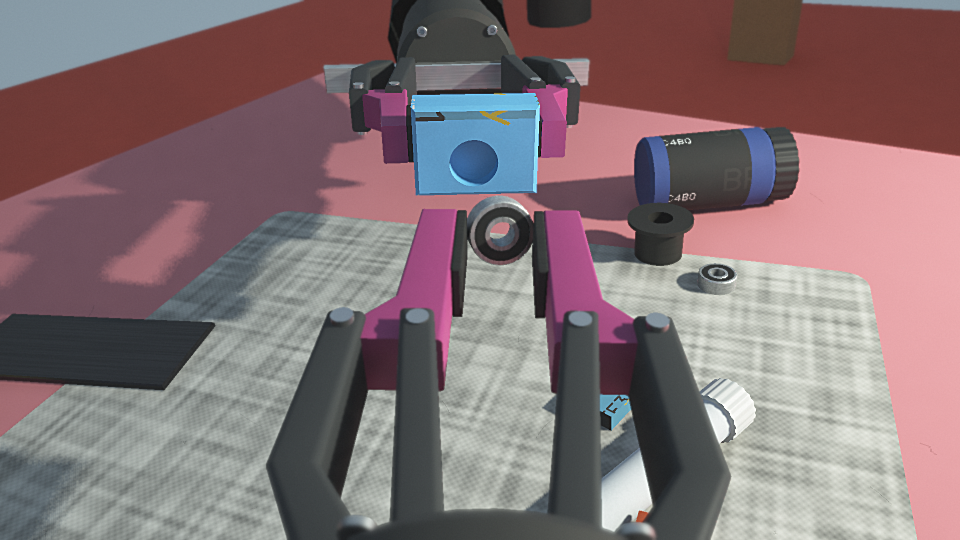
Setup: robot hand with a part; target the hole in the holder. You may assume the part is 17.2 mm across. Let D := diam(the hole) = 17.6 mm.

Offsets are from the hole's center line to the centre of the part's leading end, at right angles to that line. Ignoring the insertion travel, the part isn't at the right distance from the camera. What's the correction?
Move it farther from the camera.
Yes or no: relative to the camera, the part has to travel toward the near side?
No
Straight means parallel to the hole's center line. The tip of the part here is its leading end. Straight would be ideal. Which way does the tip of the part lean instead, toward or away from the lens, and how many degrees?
Away from the lens, 9°
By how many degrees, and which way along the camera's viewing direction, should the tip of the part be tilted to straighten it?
9° toward the camera
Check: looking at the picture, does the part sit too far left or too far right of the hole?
Too far right
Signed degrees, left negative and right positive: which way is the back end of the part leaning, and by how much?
+8°
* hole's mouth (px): x=473, y=163
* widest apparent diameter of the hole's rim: 49 px
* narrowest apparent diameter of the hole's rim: 46 px
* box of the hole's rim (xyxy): [449, 140, 498, 186]
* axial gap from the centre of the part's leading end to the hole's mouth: 69 mm
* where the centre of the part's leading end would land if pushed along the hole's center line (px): x=484, y=140
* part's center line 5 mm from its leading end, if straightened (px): x=498, y=235
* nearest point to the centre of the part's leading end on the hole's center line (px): x=483, y=255
